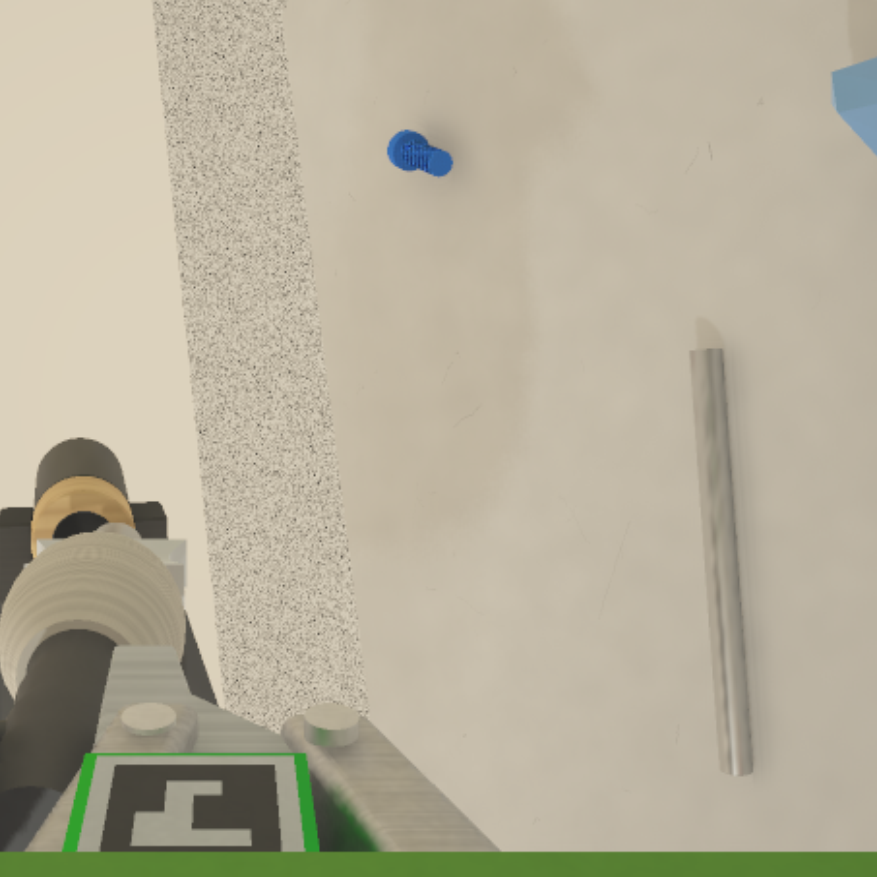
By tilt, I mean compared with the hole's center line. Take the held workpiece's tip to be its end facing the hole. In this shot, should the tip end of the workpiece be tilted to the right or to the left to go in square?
It should be tilted to the left.

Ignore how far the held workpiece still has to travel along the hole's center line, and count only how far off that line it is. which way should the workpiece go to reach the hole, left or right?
left

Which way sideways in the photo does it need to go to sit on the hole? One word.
left
